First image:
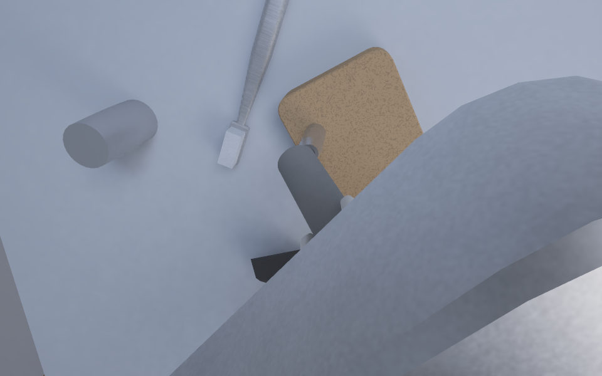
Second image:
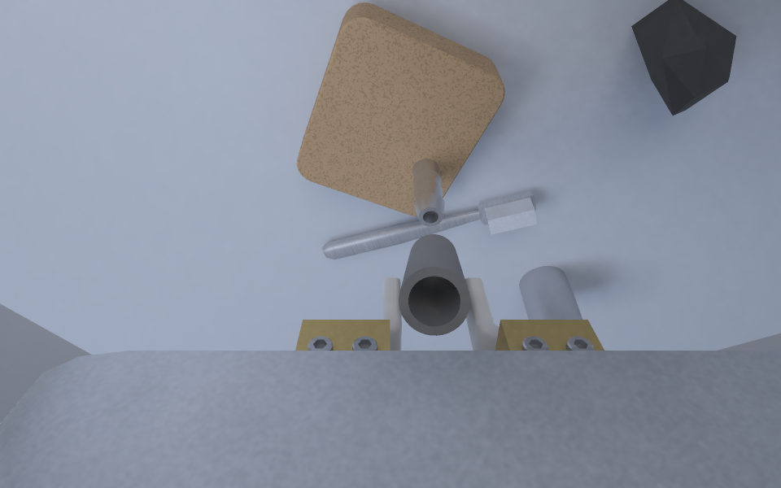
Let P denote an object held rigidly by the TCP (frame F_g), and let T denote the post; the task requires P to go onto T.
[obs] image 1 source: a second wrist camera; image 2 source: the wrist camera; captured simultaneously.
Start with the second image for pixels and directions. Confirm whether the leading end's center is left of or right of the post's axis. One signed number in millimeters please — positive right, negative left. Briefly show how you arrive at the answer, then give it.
Leading end at [433, 257], post at [430, 217]
Gap along the axis ≈ 16.2 mm
Pushed straight on, it lands at [430, 226]
Its miss has a component of 1.6 px left
Scale that way ≈ 2.79 px/mm
Offset = 1.6 / 2.79 = 0.6 mm
Answer: -0.6

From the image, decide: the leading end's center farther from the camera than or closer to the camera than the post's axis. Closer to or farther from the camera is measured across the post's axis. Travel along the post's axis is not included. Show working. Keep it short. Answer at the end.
The second image: leading end at [433, 257], post at [430, 217]
The first image: leading end at [295, 160], post at [308, 153]
Let g be the gap along the axis, d the offset away from the second image's camera, and s the offset to the right in the second image
s ≈ -0.6 mm
In the second image it looks 13.6 mm out along the axis: 0.63 g + 0.78 d = 13.6
In the first image it looks -4.1 mm across the axis (right is positive): -0.97 d - 0.25 s = -4.1
Solving: g = 16.2 mm, d = 4.4 mm
Answer: farther

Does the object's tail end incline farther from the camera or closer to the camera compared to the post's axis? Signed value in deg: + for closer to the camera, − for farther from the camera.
33

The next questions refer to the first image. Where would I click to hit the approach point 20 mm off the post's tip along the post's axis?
[303, 171]

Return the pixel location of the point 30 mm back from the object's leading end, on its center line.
[326, 210]

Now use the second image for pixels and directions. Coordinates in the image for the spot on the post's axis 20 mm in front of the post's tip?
[434, 255]

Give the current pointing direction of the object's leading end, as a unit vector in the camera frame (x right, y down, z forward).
[0.09, -0.16, 0.98]

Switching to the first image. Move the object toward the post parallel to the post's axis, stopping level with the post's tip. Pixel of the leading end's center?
[301, 147]
